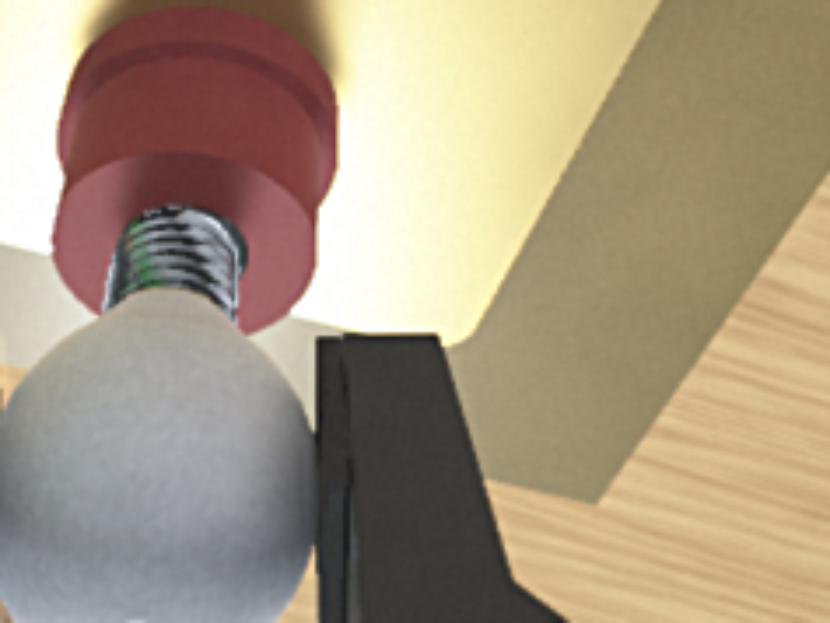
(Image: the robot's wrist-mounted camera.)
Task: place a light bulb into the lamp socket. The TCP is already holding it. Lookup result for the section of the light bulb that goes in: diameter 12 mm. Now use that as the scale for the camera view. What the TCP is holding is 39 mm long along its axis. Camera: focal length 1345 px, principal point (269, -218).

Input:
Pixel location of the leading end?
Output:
(176, 256)
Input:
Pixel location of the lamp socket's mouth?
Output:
(183, 252)
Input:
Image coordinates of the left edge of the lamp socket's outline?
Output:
(118, 244)
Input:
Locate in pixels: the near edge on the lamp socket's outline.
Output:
(190, 205)
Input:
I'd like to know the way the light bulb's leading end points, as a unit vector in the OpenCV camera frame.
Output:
[0.00, -0.31, 0.95]
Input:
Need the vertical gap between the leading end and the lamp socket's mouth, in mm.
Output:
1.2 mm
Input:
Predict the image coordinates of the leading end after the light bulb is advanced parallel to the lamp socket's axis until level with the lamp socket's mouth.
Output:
(177, 247)
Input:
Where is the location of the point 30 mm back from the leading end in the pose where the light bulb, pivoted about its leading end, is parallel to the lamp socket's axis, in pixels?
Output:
(132, 575)
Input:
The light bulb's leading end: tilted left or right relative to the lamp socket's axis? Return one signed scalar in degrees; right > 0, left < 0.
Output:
-1
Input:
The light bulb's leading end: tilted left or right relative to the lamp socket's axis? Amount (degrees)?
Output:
left, 1°
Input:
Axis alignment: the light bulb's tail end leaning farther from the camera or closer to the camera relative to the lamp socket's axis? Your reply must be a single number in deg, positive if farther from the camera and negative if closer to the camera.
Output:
-11
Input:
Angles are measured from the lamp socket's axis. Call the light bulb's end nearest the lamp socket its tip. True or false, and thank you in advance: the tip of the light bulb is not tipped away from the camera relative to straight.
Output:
False
